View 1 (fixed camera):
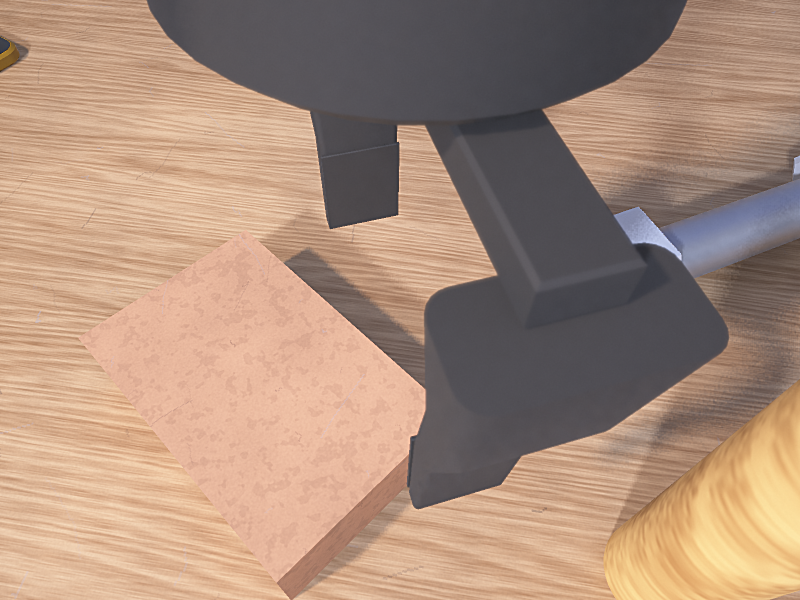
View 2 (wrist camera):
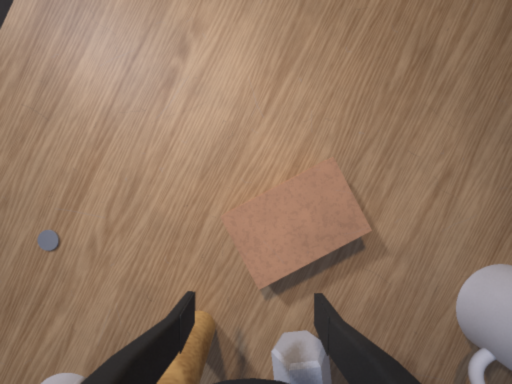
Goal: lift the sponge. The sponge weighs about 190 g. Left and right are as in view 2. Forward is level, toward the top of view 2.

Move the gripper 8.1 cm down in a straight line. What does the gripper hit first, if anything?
The sponge
